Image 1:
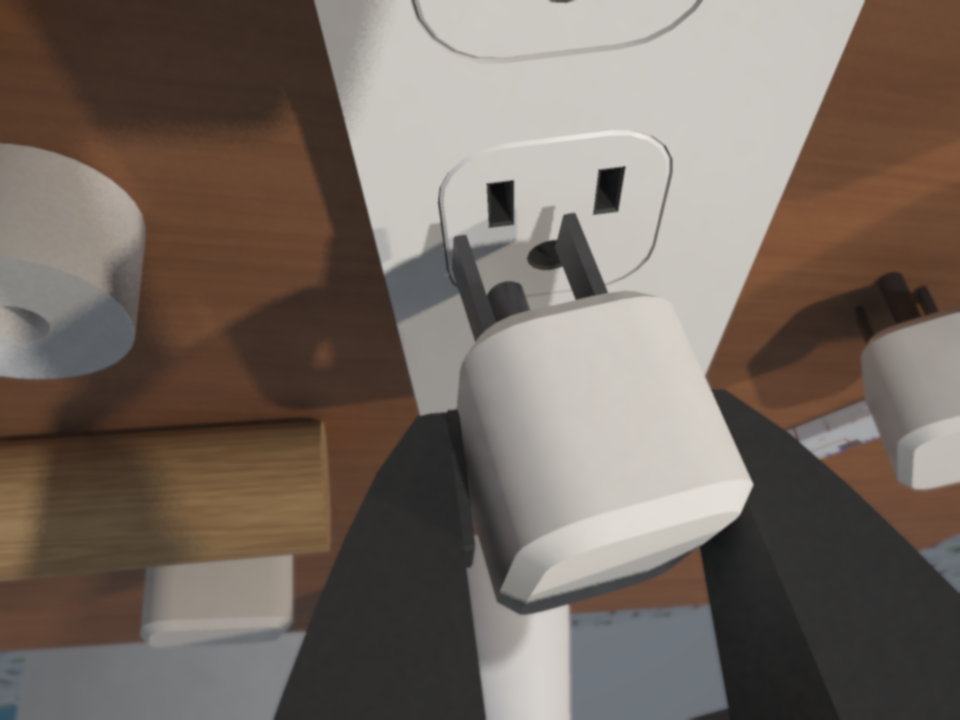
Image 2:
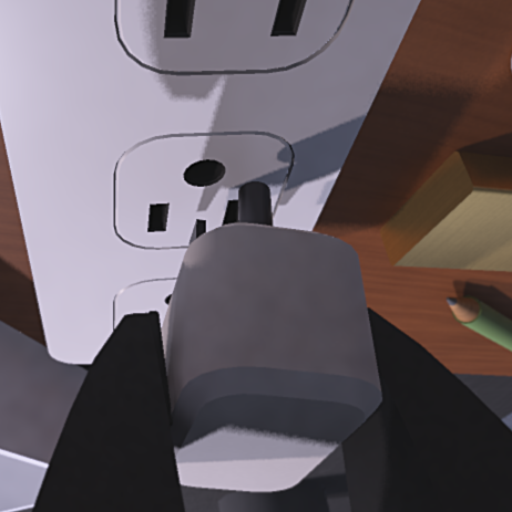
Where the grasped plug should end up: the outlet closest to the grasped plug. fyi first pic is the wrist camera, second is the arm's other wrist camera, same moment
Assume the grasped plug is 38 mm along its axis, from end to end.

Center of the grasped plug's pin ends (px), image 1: [507, 263]
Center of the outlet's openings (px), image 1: [553, 226]
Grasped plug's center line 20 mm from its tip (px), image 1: [560, 412]
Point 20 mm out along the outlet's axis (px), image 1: [583, 368]
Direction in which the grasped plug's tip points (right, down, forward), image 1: [-0.27, -0.87, 0.41]
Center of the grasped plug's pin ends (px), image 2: [243, 215]
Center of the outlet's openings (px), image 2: [199, 197]
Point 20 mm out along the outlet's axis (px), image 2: [219, 309]
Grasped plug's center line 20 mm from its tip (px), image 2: [249, 325]
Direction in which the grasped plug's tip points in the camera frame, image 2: [0.03, -0.82, 0.57]
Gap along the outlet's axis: 4.3 mm
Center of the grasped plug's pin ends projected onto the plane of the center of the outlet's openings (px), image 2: [239, 193]
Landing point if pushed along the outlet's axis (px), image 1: [502, 235]

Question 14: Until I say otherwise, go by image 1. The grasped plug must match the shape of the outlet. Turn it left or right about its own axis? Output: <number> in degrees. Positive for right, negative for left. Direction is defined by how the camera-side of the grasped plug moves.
-5

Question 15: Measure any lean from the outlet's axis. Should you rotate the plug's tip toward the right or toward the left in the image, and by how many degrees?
Toward the right, 8°

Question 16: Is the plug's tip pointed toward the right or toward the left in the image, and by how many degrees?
Toward the left, 8°

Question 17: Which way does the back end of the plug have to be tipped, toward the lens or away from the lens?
Toward the lens

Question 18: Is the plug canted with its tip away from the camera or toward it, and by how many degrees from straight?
Tip toward the camera, 6°
